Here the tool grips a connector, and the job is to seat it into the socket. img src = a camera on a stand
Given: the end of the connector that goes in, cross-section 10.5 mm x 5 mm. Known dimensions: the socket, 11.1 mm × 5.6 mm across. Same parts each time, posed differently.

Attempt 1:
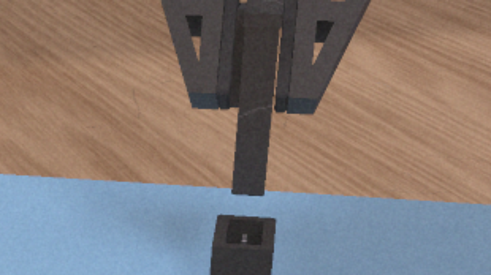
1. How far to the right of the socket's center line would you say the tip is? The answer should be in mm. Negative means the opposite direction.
0.0
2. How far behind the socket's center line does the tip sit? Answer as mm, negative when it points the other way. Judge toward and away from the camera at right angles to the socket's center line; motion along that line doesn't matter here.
0.0
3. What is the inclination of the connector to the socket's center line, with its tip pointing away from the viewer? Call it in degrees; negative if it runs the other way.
0
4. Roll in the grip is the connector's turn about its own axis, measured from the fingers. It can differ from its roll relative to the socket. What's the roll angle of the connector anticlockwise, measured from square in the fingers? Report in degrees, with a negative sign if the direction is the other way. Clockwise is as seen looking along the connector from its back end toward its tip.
0
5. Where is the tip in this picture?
(248, 185)

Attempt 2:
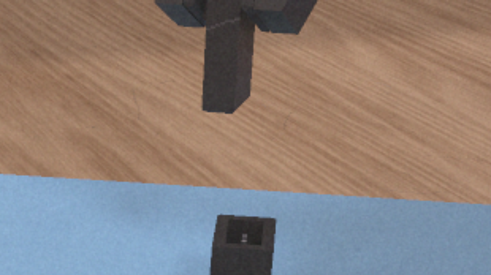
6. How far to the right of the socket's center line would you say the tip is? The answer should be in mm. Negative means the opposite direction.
-4.5
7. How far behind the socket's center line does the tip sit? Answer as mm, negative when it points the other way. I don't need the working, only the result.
+1.4
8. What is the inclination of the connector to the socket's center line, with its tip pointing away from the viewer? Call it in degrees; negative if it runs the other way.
0
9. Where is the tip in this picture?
(226, 104)

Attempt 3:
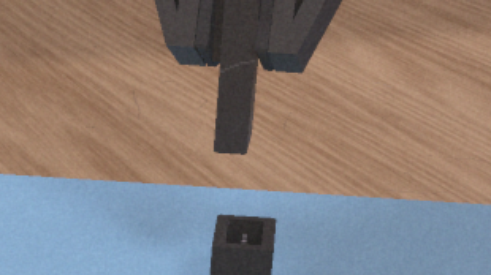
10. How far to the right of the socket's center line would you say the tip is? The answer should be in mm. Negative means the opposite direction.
-3.0
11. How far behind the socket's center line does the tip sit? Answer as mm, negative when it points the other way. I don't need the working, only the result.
-2.2
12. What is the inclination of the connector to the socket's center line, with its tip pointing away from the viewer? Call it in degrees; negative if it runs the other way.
0
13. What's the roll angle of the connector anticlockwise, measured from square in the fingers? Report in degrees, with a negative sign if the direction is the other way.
+3
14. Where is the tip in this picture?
(232, 144)

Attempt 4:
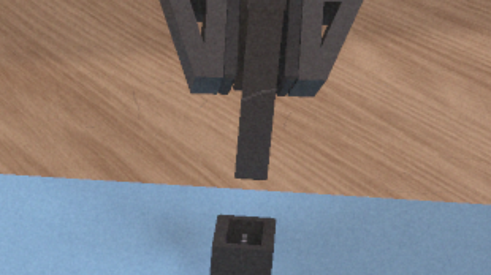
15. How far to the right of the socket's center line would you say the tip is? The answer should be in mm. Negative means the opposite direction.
+0.3
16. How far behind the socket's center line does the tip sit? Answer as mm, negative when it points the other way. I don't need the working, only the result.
-0.2
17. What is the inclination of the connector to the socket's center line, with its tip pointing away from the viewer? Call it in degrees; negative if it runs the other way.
0
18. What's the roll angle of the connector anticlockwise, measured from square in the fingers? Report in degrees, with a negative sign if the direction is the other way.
-5
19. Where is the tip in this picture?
(252, 169)
